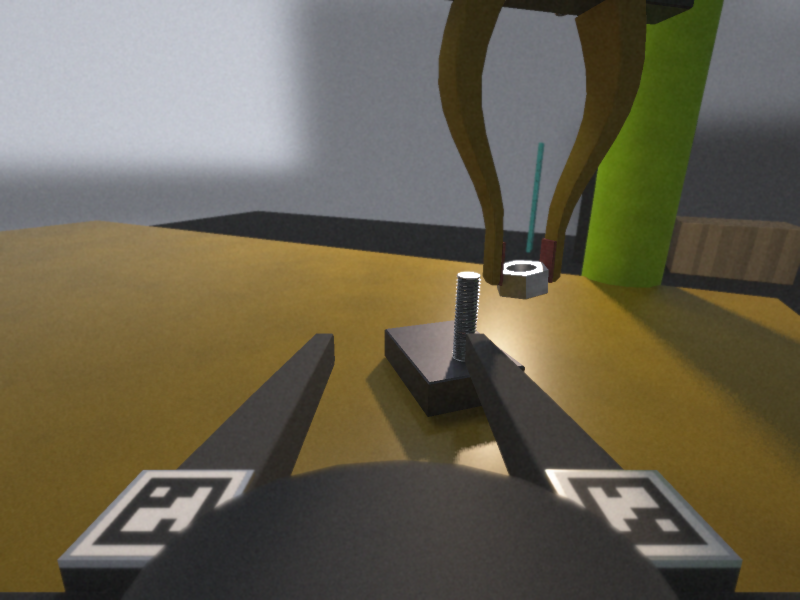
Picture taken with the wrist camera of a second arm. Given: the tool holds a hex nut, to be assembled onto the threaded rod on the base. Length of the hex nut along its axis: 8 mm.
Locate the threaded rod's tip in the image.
[468, 274]
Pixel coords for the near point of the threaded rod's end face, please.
[467, 278]
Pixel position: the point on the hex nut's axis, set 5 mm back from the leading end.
[521, 277]
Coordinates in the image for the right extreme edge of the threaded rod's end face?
[480, 275]
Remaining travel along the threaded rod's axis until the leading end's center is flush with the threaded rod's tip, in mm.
1.4 mm
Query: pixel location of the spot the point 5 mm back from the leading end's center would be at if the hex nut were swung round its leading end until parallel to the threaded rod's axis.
[522, 277]
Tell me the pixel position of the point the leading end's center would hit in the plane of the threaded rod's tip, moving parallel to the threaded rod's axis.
[521, 294]
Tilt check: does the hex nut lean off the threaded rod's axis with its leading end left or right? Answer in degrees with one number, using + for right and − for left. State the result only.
6
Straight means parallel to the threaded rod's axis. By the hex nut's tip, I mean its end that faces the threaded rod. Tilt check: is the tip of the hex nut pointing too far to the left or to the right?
right
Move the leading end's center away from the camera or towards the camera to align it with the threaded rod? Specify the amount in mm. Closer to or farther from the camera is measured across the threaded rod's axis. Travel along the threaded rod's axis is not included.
Away, 21.6 mm
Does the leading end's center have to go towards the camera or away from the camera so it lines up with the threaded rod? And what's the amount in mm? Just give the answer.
Away, 21.6 mm
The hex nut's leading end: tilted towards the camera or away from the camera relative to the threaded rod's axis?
Away
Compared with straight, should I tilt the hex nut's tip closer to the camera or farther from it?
Closer to the camera.
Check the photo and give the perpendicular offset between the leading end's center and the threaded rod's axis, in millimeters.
29.5 mm
